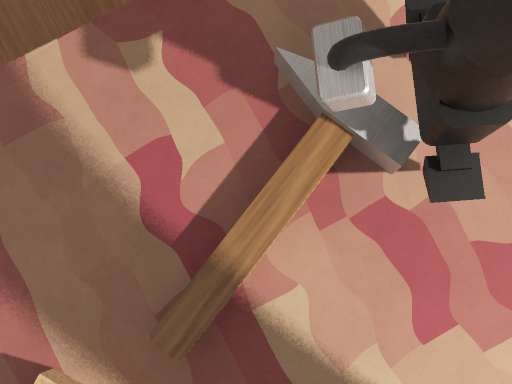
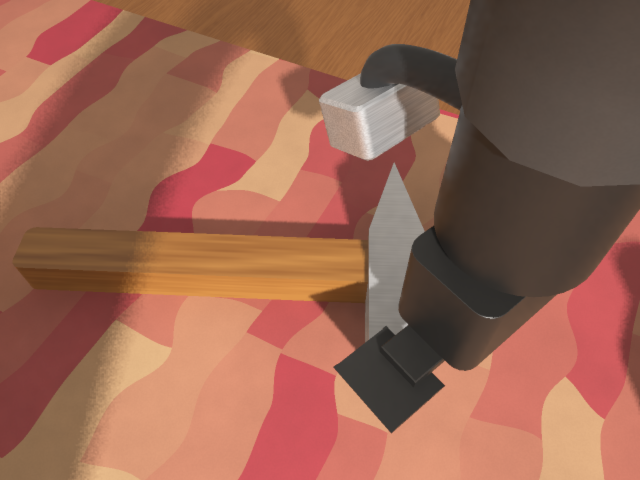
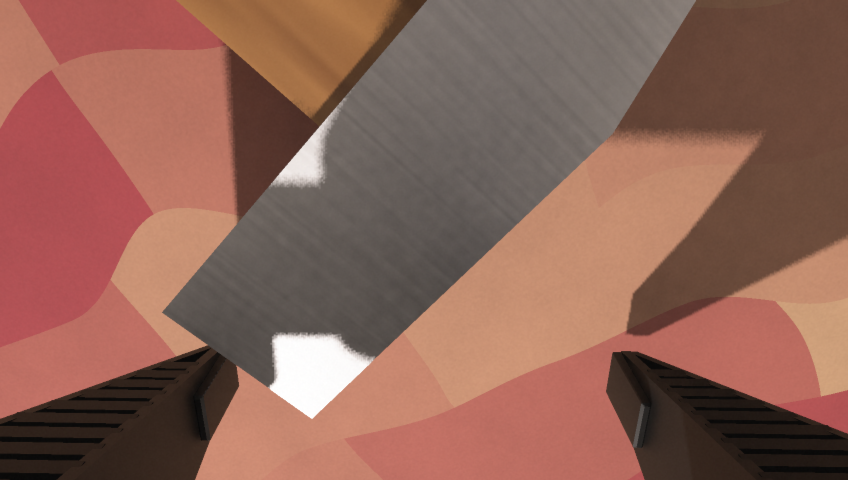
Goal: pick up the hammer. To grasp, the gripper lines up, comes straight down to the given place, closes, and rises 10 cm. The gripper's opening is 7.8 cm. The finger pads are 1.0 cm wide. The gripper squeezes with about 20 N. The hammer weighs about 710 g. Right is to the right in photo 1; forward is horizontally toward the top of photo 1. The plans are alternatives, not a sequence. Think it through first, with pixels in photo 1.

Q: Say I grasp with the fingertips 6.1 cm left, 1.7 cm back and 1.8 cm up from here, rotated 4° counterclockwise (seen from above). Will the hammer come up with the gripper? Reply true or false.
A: Open fingertips: (331, 74) and (349, 186)
Their height above the table: 2.7 cm
Way in: a finger hits the hammer at (338, 70).
Answer: false

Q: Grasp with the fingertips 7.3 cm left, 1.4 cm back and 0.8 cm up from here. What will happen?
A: Open fingertips: (315, 75) and (326, 184)
Their height above the table: 1.6 cm
Way in: a finger hits the hammer at (324, 66).
Answer: A finger hits the hammer on the way in.

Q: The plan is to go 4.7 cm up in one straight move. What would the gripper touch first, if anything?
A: Path of the gripper's tip: (422, 113) to (442, 92)
Height above the table: 0.9 cm to 5.5 cm
Nothing is in the way.
Answer: Nothing
